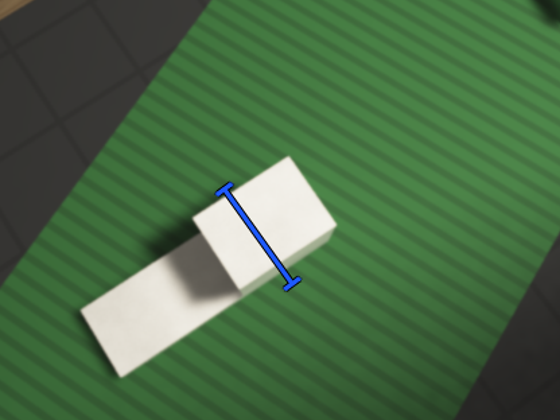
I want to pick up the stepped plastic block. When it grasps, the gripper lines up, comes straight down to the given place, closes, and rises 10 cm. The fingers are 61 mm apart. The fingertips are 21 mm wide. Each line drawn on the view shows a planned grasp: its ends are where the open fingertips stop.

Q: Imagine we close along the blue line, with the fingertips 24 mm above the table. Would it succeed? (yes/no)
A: yes
